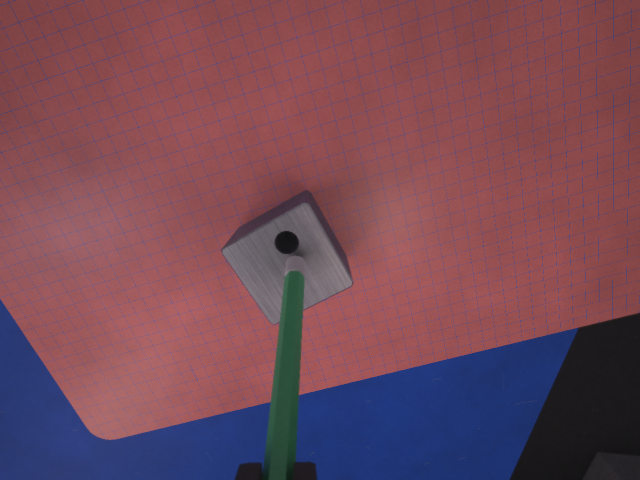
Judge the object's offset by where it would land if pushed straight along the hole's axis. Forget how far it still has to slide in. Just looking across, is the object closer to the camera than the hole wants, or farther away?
farther away

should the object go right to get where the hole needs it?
no

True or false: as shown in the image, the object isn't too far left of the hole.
True

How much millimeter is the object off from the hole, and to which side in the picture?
6 mm to the right

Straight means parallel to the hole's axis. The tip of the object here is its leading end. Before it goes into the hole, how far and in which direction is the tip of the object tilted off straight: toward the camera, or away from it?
21.6° toward the camera

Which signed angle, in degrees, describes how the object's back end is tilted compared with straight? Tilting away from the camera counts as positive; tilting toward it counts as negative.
+21.6°

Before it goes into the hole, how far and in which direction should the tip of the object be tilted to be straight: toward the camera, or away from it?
21.6° away from the camera
